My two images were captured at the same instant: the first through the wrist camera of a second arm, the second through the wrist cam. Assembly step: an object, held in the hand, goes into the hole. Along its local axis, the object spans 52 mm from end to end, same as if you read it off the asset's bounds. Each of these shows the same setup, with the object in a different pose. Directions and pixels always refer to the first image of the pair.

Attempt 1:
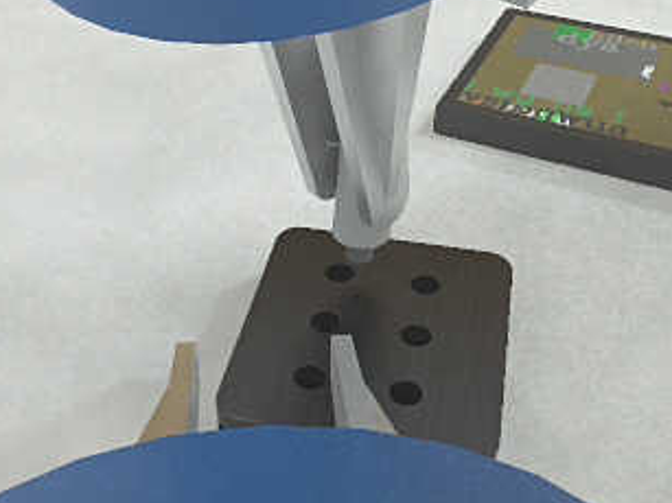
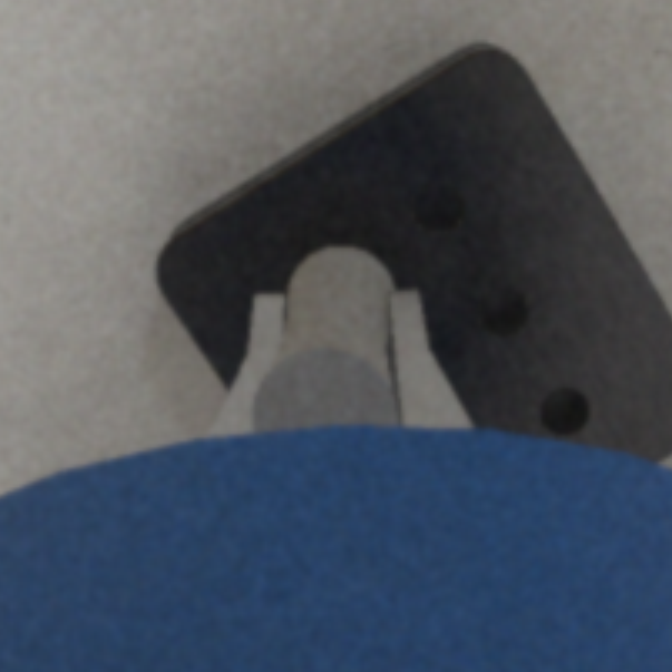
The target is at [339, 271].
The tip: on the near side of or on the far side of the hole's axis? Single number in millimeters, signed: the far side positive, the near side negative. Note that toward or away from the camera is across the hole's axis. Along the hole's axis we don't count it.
-1.6
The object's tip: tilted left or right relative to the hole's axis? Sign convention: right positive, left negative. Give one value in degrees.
0
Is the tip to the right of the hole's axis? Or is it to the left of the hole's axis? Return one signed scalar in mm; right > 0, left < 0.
4.3
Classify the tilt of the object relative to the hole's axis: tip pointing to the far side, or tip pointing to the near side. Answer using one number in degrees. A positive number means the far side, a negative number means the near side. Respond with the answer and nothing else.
-2
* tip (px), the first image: [359, 255]
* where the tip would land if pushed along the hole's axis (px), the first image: [358, 277]

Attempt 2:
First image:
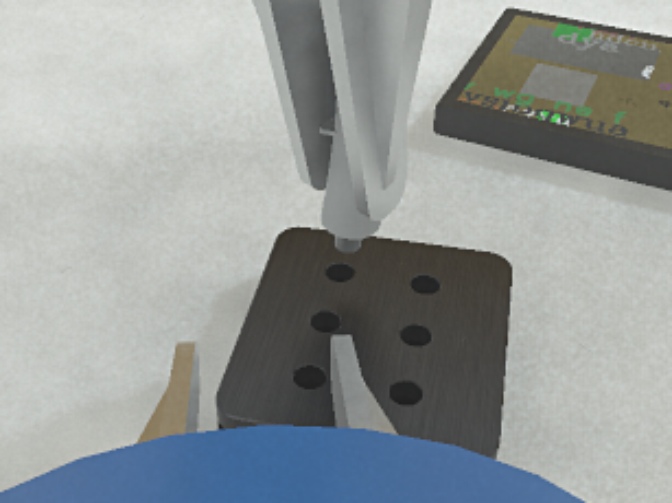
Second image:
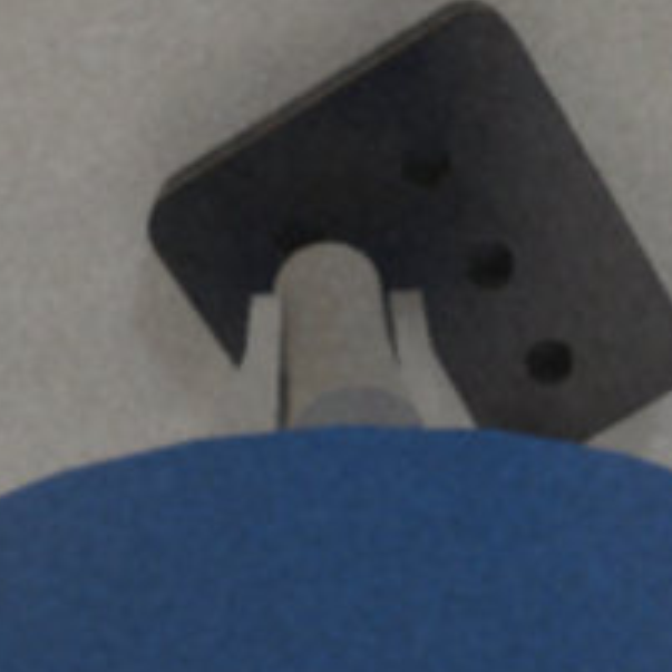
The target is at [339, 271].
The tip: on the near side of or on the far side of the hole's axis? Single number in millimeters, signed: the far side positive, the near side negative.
-3.1
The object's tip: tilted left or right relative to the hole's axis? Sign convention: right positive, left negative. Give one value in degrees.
-4
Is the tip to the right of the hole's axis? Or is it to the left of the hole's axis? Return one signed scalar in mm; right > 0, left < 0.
1.4
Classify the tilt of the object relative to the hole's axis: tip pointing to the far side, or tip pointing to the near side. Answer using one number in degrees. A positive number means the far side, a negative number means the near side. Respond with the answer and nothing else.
0
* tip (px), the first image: [347, 244]
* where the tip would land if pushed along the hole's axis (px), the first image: [345, 281]

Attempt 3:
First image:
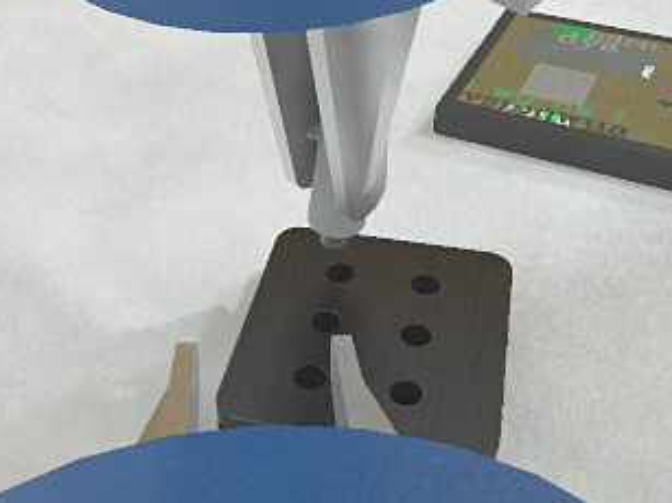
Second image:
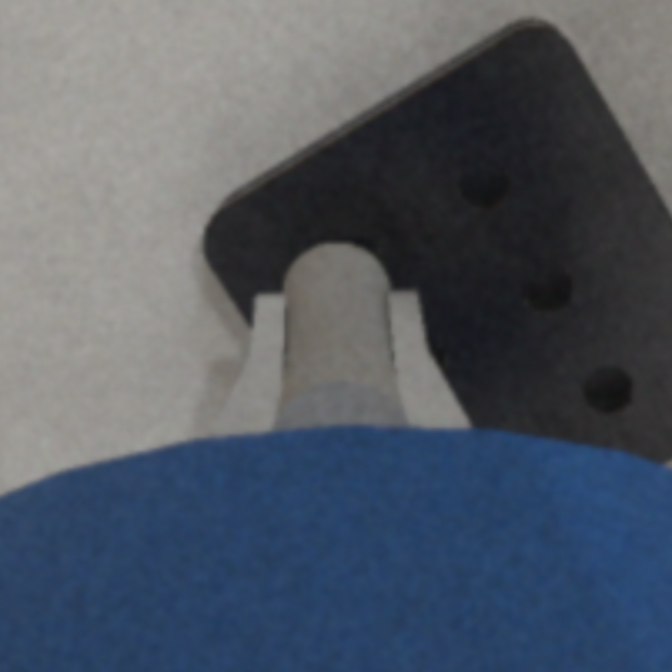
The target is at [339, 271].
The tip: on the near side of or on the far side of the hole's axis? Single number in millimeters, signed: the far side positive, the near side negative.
1.1
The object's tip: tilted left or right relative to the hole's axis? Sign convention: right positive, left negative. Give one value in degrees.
-4
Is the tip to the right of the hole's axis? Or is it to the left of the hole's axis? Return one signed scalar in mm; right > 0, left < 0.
-1.6
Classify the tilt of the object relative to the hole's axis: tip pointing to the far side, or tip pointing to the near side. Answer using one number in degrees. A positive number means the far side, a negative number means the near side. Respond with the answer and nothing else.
4
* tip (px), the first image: [333, 241]
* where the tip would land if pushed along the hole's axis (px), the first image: [332, 268]

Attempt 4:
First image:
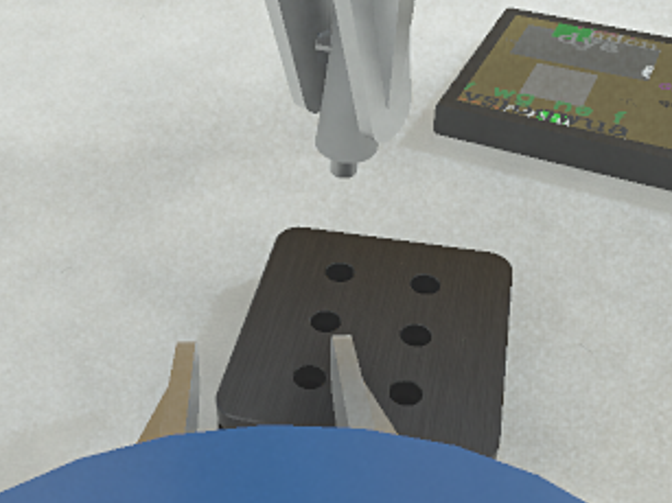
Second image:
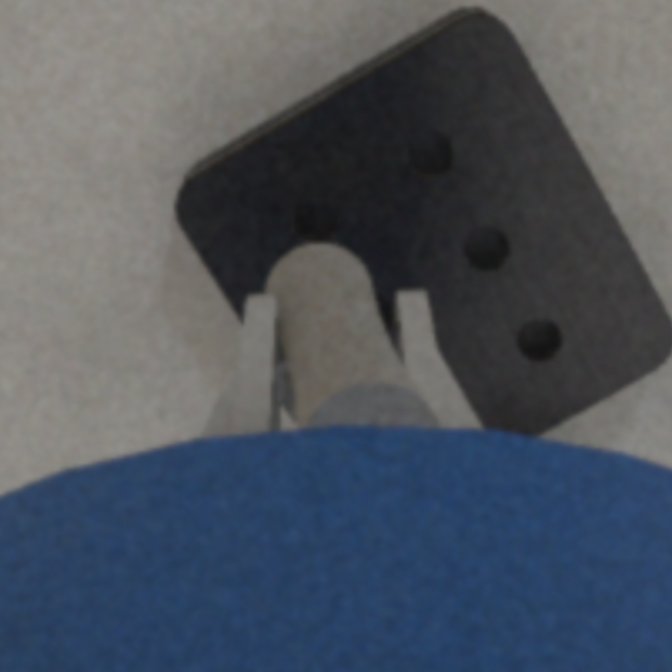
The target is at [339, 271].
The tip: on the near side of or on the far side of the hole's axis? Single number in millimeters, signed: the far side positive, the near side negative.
-0.2
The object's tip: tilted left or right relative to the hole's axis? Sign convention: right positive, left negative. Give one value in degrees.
-4
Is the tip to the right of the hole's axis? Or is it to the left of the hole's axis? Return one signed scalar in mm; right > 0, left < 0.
-0.1
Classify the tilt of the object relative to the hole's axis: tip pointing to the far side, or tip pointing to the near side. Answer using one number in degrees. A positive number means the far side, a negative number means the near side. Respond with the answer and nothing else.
4
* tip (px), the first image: [342, 170]
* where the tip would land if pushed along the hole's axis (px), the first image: [339, 272]

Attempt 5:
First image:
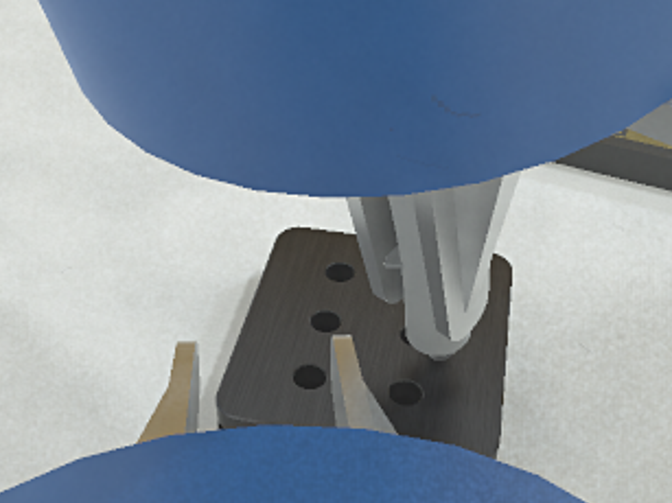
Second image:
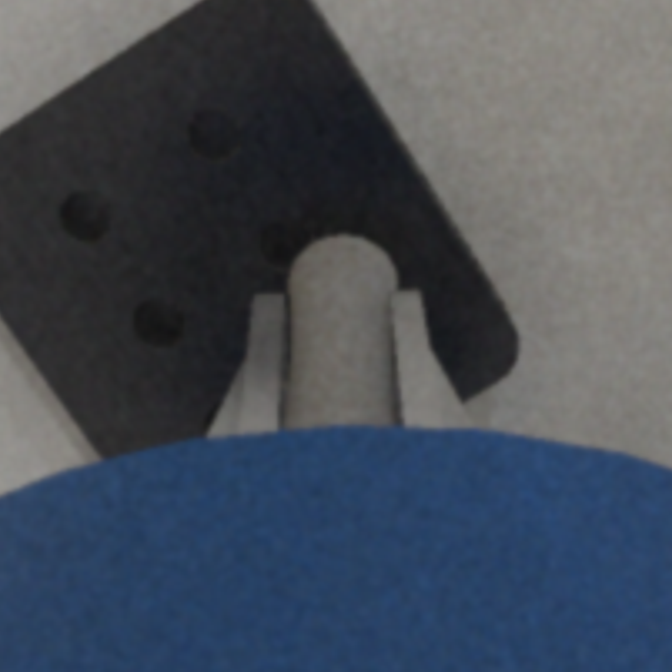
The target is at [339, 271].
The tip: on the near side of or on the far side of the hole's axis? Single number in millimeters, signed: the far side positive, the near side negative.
-23.2
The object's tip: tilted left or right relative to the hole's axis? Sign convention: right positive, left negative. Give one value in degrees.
9
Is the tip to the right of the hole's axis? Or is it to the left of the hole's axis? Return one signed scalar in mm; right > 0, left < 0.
22.5
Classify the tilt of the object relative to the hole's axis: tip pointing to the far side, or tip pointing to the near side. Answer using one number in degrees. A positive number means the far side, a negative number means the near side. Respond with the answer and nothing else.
9
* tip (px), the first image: [440, 349]
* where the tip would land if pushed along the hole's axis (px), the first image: [439, 355]

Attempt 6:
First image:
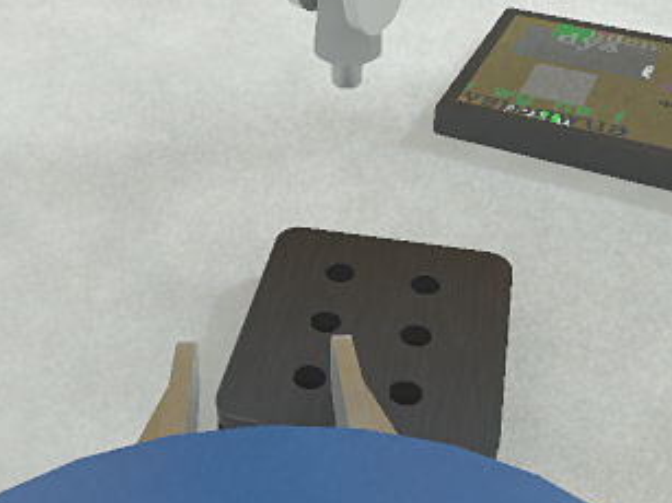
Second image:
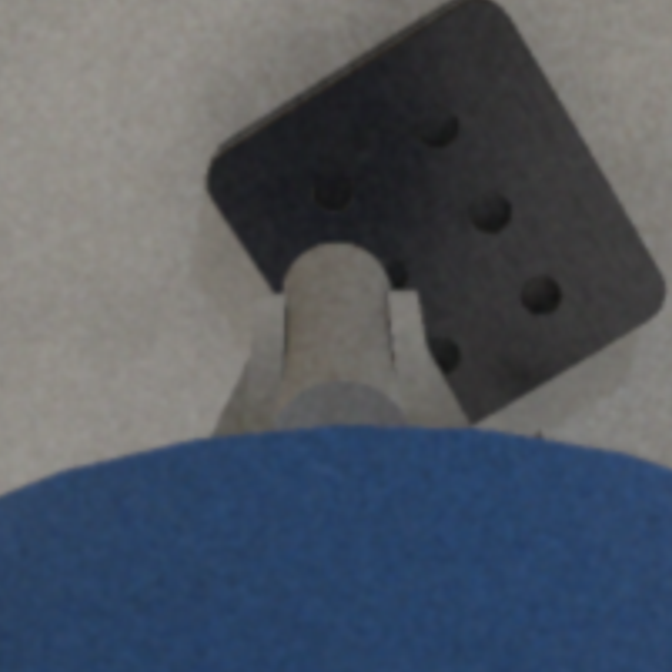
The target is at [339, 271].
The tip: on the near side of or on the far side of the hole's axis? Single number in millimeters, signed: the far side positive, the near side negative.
0.0
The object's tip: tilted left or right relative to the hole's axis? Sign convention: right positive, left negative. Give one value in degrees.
0
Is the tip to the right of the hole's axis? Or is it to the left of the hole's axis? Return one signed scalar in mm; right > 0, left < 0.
0.0
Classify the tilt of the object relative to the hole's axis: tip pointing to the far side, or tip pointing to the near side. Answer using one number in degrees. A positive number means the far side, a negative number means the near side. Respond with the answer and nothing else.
0
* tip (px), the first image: [346, 81]
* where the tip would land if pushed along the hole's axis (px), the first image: [339, 271]
